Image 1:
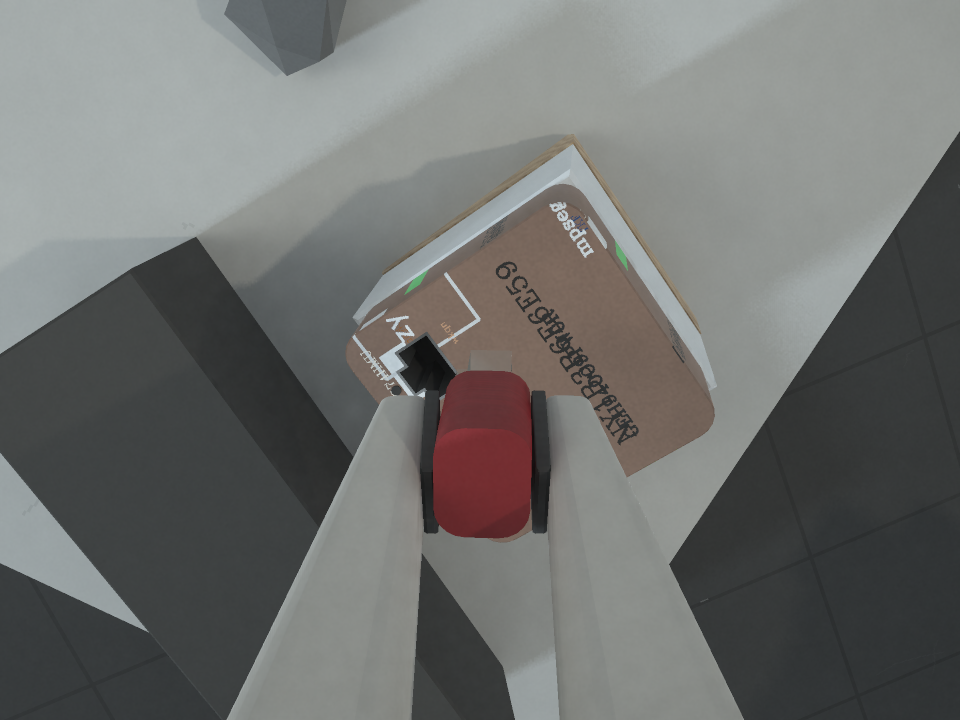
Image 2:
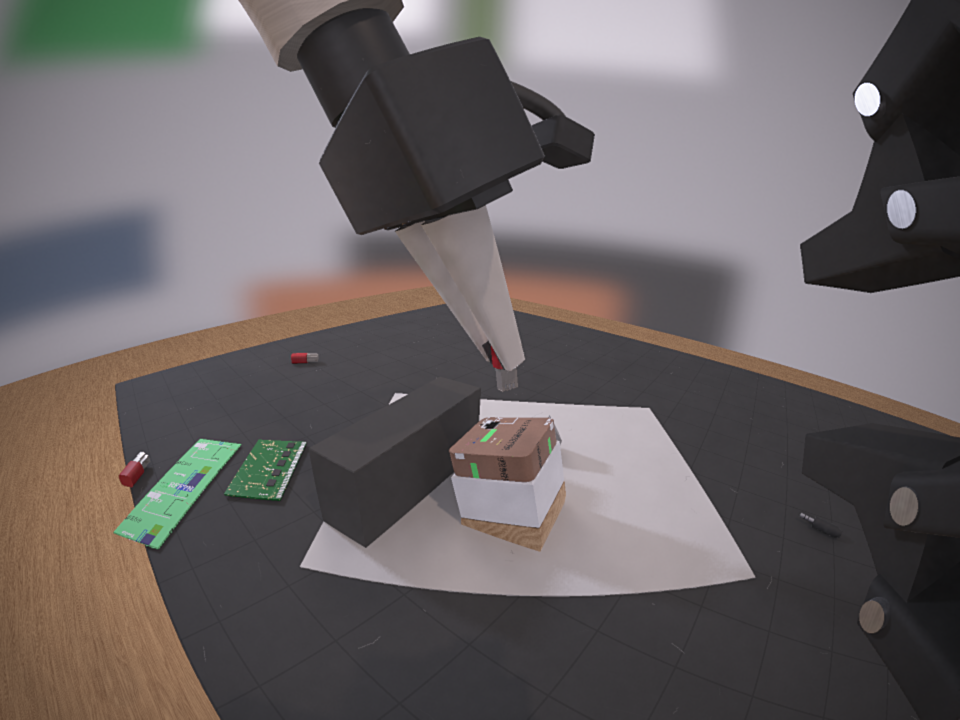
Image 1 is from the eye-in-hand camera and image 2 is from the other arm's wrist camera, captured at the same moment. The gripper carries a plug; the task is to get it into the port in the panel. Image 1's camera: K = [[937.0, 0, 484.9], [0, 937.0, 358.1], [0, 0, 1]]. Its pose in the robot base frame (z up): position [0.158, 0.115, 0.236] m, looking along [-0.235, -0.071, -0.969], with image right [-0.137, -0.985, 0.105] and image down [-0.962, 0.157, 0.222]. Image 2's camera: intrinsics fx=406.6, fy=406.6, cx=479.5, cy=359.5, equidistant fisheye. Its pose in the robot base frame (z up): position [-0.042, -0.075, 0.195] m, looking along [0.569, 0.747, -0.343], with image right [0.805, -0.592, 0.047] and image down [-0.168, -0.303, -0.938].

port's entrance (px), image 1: [430, 368]
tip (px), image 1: [490, 383]
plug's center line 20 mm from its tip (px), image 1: [486, 431]
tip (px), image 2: [507, 388]
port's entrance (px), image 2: [492, 425]
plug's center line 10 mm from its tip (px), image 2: [506, 373]
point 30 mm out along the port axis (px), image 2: [484, 384]
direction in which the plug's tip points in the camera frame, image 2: [0.10, 0.96, 0.27]
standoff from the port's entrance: 27.2 mm
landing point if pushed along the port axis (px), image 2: [514, 426]
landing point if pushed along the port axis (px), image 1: [504, 328]
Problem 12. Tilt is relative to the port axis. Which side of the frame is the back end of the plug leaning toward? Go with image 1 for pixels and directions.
Right
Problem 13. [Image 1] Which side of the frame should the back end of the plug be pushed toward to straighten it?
Left
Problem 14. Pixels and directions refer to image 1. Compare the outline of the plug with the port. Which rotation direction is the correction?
Counterclockwise
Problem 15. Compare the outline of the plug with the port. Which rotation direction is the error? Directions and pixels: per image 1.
Clockwise
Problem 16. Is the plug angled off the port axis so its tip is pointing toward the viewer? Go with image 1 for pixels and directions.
no
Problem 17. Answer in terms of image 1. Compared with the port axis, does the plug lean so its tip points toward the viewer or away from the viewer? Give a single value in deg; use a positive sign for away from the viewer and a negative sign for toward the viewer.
4
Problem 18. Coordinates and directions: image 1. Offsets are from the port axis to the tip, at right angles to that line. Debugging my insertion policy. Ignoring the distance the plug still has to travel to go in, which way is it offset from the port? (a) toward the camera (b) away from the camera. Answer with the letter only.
a
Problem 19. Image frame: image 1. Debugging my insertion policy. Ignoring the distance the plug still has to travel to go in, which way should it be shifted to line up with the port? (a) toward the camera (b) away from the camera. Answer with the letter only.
b
